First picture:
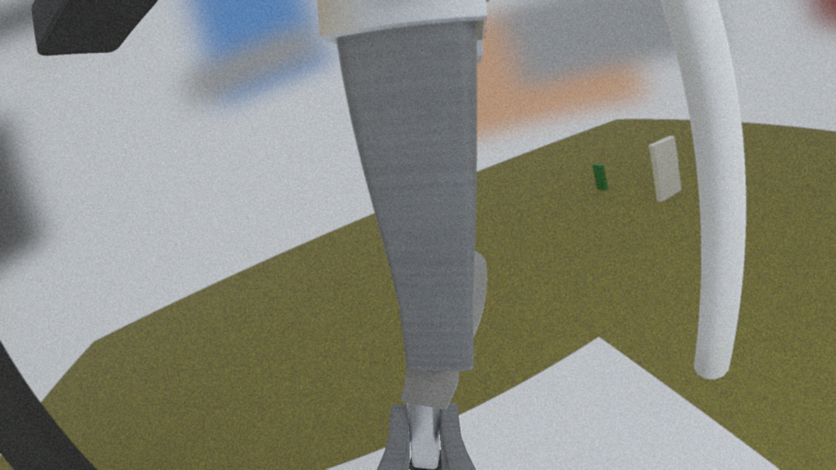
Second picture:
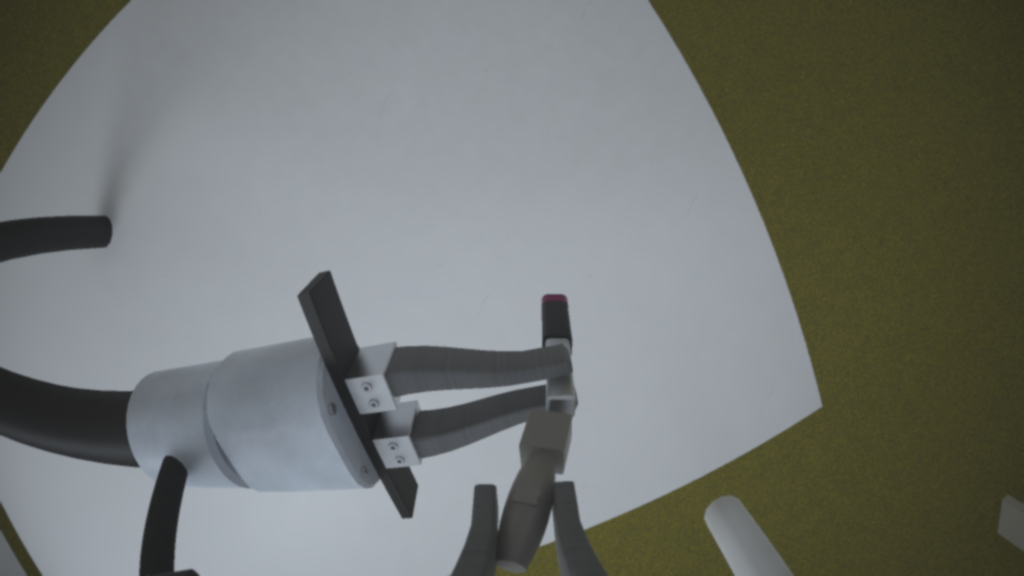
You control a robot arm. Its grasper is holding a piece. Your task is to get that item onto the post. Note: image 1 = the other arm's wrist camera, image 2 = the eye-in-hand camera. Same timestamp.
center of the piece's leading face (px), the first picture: (426, 386)
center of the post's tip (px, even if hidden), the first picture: (422, 391)
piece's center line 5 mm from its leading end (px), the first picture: (429, 379)
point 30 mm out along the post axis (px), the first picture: (419, 322)
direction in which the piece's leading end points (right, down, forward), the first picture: [-0.14, 0.79, 0.60]
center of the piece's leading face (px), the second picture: (551, 424)
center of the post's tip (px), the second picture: (561, 408)
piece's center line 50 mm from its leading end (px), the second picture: (515, 550)
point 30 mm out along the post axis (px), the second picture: (564, 466)
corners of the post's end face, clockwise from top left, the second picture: (549, 399), (573, 399), (572, 417), (548, 417)
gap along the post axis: 0.6 cm
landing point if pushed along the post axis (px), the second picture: (551, 413)
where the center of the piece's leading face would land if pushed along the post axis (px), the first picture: (427, 399)

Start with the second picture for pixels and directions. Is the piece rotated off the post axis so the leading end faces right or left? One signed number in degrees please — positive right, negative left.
+13

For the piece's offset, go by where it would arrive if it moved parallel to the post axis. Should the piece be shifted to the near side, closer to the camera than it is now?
Yes

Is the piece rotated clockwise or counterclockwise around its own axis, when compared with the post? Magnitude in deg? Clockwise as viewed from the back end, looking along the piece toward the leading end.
counterclockwise, 1 degree

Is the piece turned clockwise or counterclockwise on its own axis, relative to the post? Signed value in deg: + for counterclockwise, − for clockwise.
+1

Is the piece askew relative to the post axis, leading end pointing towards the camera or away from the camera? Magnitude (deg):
towards, 11 degrees

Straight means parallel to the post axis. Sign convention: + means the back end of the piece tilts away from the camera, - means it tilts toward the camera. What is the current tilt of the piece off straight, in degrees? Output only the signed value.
+11
